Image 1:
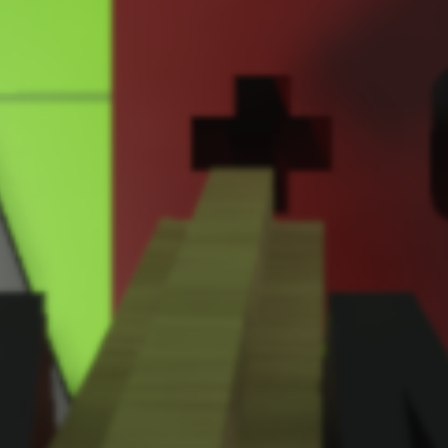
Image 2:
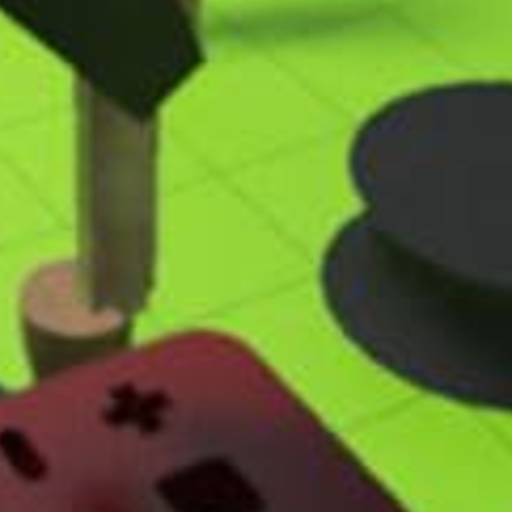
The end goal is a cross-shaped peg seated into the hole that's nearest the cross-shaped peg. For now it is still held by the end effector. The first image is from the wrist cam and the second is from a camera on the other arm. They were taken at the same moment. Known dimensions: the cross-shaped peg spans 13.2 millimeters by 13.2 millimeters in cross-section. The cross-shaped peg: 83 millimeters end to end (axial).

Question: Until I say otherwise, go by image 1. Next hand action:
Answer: Tilt the cross-shaped peg's back end 5 degrees right, pivoting on its leading end. Shift the cross-shaped peg 2.8 mm right and 4.0 mm up in the image. Then slide it straight in.
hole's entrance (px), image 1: (261, 144)
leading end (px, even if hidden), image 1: (242, 248)
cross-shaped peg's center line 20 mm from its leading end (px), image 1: (227, 314)
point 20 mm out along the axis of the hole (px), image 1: (272, 183)
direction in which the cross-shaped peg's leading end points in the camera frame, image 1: [0.09, -0.05, 0.99]
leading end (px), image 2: (117, 298)
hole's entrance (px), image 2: (137, 408)
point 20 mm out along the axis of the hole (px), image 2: (143, 328)
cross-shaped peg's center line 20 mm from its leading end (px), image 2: (117, 202)
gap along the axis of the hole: 26.5 mm
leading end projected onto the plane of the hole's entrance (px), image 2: (110, 406)
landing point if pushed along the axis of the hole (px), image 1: (233, 185)
